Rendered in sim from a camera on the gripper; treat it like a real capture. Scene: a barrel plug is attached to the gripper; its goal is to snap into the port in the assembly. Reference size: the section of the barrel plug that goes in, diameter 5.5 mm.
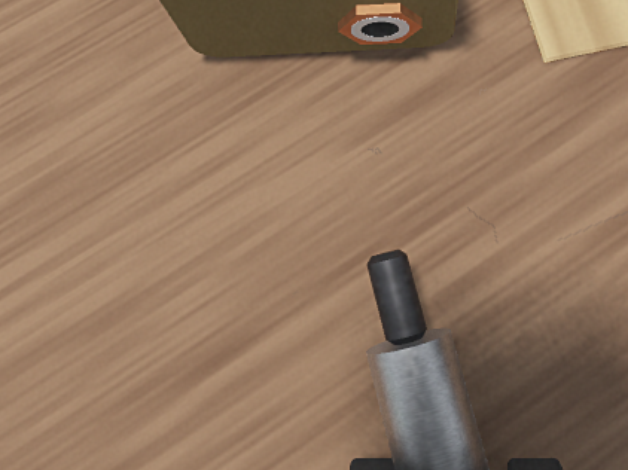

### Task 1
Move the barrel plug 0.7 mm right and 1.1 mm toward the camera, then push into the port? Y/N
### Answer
No. Swing the barrel plug's rear end 13° left and 10° toward the camera, pivoting on its leading end. Then make that move, and guide it straight in.
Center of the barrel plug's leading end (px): (385, 252)
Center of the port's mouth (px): (380, 29)
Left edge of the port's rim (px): (361, 30)
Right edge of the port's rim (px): (399, 28)
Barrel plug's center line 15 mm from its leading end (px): (416, 374)
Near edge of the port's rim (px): (379, 21)
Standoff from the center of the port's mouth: 31.9 mm
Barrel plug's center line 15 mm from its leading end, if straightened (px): (390, 379)
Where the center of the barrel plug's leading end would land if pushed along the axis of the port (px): (375, 32)
